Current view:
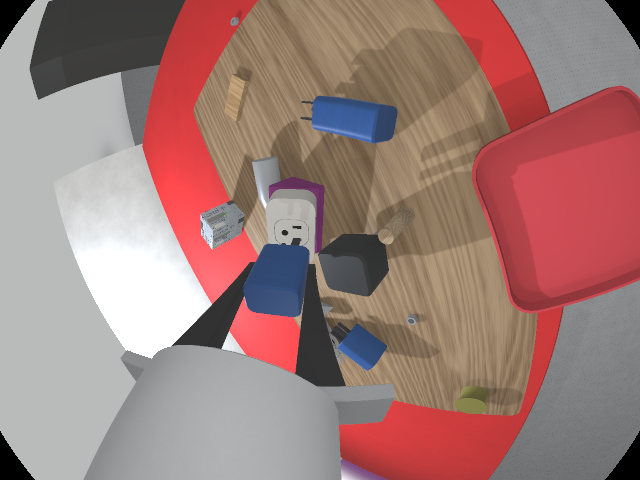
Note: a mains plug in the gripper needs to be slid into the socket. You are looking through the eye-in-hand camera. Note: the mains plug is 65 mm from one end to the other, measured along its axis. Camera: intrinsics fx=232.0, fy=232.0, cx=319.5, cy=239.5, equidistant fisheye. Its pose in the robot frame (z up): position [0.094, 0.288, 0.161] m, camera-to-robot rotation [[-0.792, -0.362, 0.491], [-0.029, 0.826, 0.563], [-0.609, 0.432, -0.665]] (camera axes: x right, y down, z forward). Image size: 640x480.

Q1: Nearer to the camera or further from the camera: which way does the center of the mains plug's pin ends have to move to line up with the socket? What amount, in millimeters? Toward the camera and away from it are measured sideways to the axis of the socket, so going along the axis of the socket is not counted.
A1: further, 0.6 mm

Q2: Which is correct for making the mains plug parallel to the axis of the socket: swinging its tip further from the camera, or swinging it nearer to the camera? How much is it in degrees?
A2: nearer, 3°

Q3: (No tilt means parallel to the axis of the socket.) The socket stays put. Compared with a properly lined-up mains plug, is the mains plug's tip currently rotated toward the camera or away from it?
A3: The tip is rotated 3° away from the camera.

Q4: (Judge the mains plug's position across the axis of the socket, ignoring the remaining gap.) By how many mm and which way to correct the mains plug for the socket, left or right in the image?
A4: 2.2 mm left

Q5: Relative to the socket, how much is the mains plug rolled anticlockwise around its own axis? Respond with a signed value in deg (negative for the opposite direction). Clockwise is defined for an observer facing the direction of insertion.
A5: 1

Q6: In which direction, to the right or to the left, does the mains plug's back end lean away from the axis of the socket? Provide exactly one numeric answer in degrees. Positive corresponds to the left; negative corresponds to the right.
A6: 3

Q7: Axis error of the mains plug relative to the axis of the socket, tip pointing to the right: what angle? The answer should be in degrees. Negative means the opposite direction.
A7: 3

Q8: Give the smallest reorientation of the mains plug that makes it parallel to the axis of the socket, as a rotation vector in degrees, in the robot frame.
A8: [-3, -2, -2]

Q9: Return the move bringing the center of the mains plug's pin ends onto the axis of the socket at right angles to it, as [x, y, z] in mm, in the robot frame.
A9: [1.8, 0.1, 1.3]

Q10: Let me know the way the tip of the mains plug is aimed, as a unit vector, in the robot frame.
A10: [0.54, 0.07, -0.84]
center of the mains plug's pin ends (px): (290, 245)
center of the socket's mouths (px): (291, 233)
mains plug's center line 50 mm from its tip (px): (276, 286)
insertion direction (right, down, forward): [0.04, -0.57, 0.82]
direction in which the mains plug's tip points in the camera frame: [0.08, -0.50, 0.86]
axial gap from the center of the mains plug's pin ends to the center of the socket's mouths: 18.5 mm
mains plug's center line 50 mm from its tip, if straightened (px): (280, 290)
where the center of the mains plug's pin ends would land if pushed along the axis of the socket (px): (293, 233)
